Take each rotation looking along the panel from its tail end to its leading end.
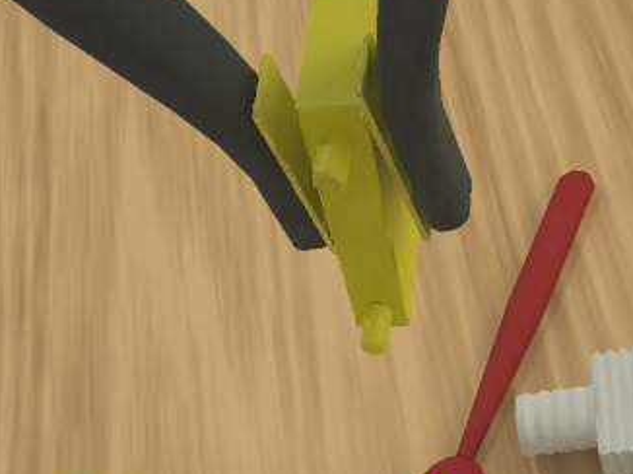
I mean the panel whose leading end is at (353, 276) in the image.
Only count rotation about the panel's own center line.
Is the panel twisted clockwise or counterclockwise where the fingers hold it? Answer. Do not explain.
Counterclockwise
